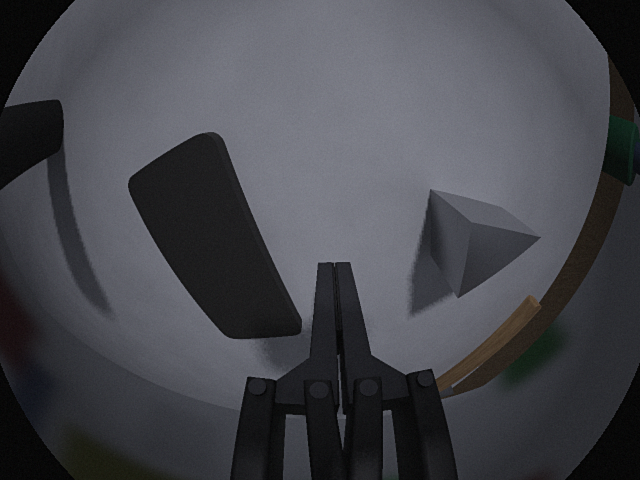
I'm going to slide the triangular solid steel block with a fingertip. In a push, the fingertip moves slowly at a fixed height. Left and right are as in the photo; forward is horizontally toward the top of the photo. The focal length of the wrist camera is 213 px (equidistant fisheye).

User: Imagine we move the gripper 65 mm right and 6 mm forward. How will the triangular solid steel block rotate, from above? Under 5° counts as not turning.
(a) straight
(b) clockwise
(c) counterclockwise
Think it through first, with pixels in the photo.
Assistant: The push goes from (333, 277) to (462, 263).
In the photo, it goes mostly right.
The center of mass is at (475, 234). Projected to the push's height, it's at (481, 240).
The push's line passes below the center of mass.
Pushing right, below the center of mass, turns it counterclockwise.
Answer: c
